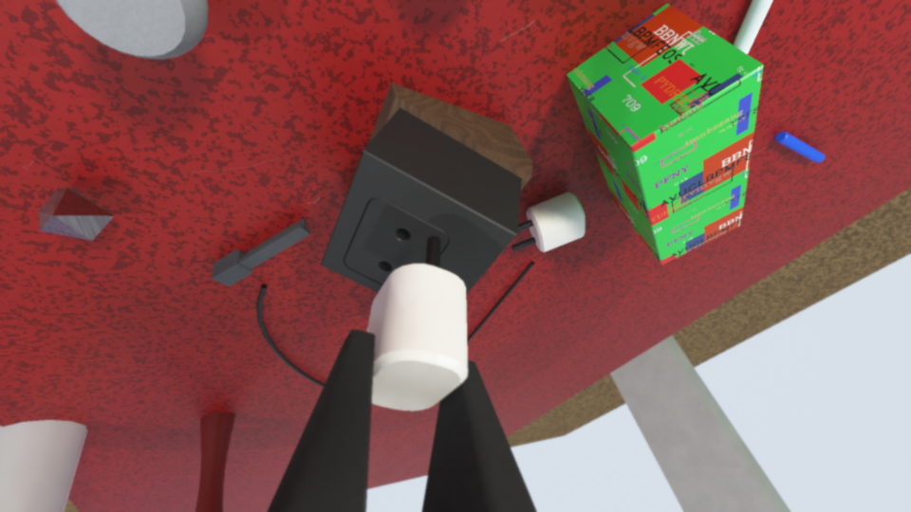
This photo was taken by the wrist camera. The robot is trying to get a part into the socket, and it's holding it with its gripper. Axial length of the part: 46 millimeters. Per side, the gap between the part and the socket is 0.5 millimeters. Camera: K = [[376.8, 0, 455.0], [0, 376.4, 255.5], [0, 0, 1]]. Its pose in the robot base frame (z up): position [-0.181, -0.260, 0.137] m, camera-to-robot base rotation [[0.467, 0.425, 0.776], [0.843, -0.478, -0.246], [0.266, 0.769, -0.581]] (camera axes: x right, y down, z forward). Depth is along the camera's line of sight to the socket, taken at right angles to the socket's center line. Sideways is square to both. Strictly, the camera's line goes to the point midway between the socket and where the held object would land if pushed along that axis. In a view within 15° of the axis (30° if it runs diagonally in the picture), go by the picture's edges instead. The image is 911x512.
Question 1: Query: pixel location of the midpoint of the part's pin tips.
(421, 257)

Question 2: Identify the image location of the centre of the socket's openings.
(393, 251)

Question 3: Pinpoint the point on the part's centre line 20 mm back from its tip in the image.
(417, 305)

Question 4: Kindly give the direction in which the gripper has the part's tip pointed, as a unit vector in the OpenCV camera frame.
[0.00, -0.72, 0.69]

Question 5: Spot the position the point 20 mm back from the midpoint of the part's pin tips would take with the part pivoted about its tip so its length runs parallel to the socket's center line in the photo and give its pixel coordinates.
(405, 300)

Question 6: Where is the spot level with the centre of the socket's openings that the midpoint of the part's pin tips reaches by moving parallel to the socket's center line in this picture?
(429, 237)

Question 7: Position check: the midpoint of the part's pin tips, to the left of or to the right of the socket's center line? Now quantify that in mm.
10.0 mm right

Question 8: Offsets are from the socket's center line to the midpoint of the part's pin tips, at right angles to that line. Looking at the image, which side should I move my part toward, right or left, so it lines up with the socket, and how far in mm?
Left, 10.0 mm

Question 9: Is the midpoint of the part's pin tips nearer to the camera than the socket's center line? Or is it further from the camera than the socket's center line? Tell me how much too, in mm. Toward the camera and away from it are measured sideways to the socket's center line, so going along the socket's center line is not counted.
13.6 mm nearer

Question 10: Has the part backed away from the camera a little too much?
No

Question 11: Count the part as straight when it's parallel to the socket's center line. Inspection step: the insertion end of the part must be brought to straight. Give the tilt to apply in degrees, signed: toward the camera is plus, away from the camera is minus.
-2.5°

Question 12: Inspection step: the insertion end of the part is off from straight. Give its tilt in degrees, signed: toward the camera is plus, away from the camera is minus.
2.5°

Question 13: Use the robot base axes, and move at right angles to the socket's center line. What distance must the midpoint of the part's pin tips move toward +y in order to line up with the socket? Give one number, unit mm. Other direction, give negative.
-16.3

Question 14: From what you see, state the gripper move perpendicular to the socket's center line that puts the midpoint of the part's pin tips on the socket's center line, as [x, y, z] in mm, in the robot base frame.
[1.3, -16.3, -4.2]

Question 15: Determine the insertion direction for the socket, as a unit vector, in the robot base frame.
[0.40, 0.26, -0.88]

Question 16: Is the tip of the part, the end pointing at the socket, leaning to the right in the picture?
No

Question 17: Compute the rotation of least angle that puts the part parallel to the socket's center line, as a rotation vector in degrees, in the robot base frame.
[5, -10, -1]

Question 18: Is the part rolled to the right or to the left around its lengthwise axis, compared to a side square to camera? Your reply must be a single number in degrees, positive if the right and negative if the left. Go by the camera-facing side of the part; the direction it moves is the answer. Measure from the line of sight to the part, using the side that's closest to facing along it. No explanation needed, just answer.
21.5

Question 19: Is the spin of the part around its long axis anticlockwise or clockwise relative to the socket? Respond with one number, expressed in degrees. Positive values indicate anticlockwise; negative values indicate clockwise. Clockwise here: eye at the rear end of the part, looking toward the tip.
-1.7
